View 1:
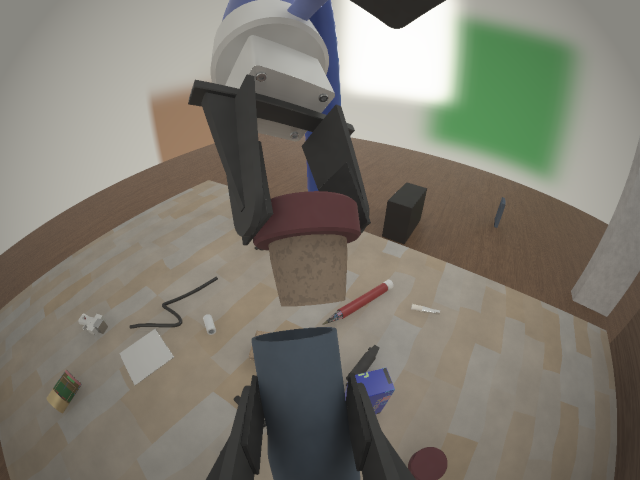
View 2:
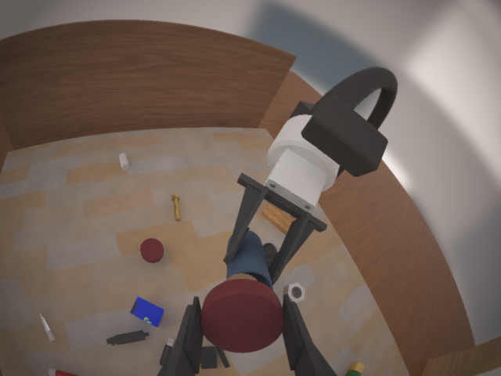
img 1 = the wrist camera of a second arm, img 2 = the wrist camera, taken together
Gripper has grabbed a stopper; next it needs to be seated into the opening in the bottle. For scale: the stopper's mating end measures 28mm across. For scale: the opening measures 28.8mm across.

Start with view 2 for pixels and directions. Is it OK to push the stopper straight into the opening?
Not yet. Swing the stopper's back end 3° away from the viewer, pivoting on its leading end. Shift the stopper 5 mm to the right and 8 mm away from the viewer. Then slide it straight in.
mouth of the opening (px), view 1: (293, 333)
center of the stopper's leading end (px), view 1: (313, 303)
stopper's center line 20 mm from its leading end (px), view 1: (308, 247)
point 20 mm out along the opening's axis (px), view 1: (287, 280)
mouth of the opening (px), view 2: (249, 291)
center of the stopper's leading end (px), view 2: (241, 290)
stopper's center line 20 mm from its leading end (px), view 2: (241, 309)
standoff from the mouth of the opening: 11 mm
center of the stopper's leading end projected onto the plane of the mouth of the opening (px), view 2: (241, 281)
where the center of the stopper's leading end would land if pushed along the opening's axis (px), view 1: (317, 332)
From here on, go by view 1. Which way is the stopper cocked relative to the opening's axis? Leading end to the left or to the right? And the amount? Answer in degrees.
2° left
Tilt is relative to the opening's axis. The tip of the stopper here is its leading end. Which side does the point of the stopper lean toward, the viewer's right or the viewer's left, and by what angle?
The viewer's left, 2°
